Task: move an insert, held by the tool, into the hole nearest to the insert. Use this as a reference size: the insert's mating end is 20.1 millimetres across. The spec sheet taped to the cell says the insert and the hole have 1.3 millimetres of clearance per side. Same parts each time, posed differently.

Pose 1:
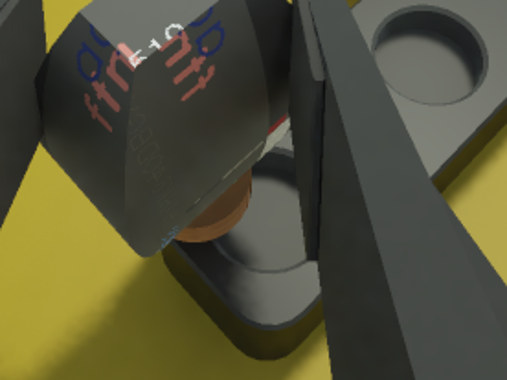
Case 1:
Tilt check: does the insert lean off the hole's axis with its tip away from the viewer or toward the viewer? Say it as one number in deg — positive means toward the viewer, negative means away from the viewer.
-0.3
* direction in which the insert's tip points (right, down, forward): [0.01, 0.57, 0.82]

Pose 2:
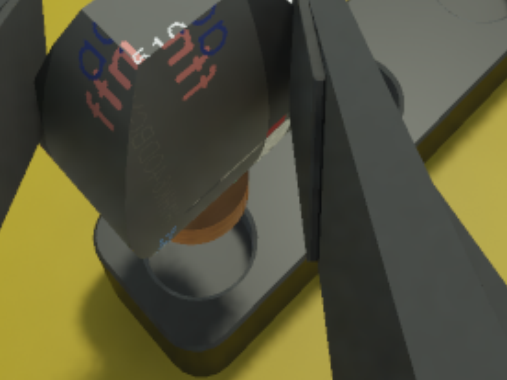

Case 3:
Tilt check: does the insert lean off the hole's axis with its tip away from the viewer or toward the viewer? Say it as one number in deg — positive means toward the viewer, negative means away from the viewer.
0.0
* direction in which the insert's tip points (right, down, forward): [0.00, 0.58, 0.82]

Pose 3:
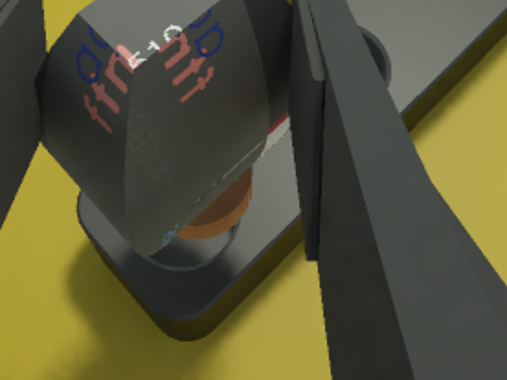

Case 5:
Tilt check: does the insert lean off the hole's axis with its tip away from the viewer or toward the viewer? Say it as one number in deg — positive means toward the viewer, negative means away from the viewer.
2.8
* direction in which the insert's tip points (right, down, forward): [0.02, 0.56, 0.83]

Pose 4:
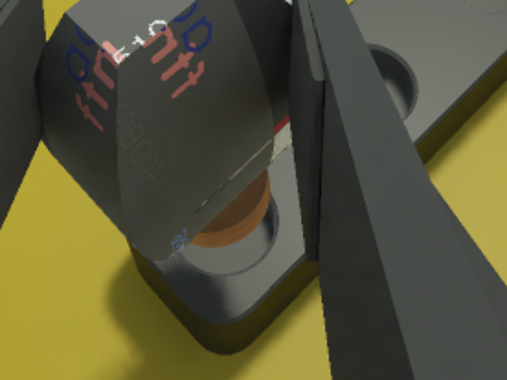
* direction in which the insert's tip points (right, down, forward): [0.10, 0.58, 0.81]

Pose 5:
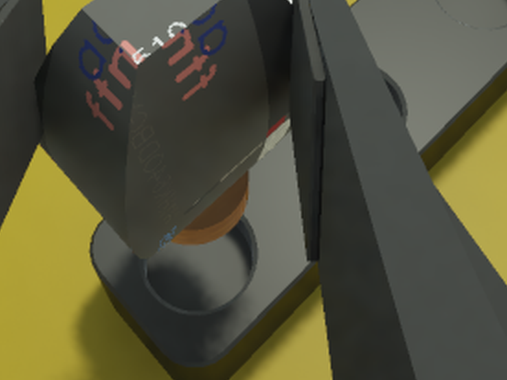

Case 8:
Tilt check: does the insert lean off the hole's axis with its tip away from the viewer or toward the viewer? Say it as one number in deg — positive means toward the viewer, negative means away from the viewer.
0.0
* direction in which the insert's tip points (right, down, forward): [0.00, 0.58, 0.82]

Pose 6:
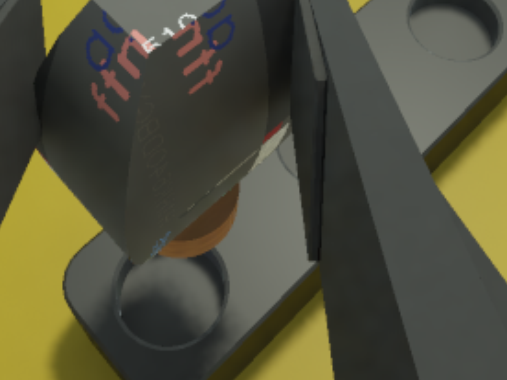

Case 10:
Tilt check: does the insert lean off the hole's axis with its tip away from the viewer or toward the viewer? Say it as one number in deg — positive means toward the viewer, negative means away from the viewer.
1.5
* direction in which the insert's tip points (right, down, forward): [-0.05, 0.62, 0.78]

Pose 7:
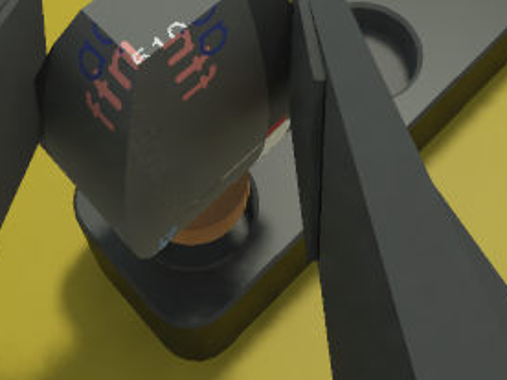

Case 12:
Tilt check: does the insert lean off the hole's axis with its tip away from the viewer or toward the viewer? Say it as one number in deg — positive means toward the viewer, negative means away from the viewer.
-0.3
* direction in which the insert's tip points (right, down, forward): [0.00, 0.58, 0.82]

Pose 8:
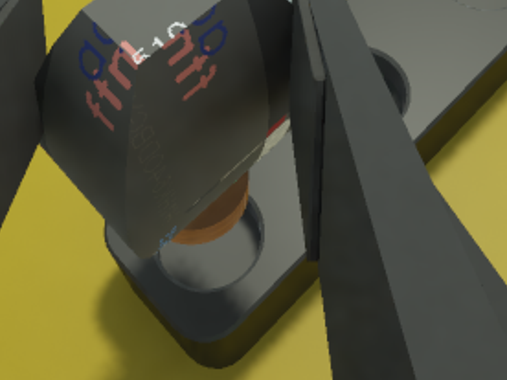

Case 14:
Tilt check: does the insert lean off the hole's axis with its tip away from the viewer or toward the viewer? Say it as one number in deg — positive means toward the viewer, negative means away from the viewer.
-0.9
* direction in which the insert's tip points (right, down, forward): [0.00, 0.58, 0.82]
